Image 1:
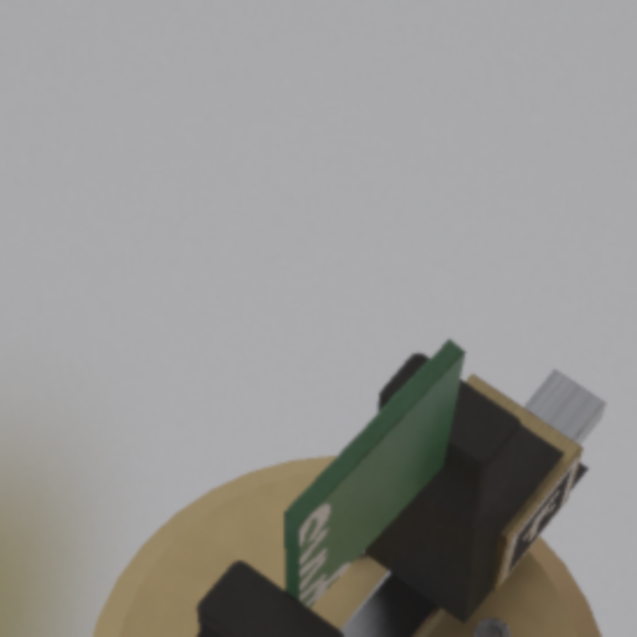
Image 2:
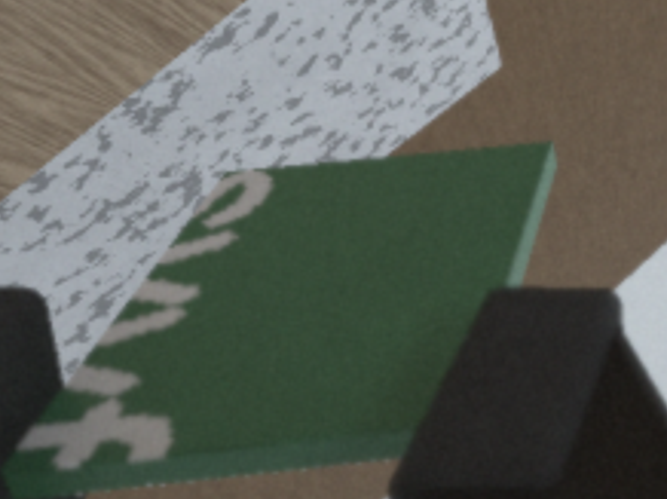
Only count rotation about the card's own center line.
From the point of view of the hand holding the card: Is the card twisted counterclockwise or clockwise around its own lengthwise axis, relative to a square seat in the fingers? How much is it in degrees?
4 degrees counterclockwise

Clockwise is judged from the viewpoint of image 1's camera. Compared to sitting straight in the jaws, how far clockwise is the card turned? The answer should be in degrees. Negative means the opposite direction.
+4
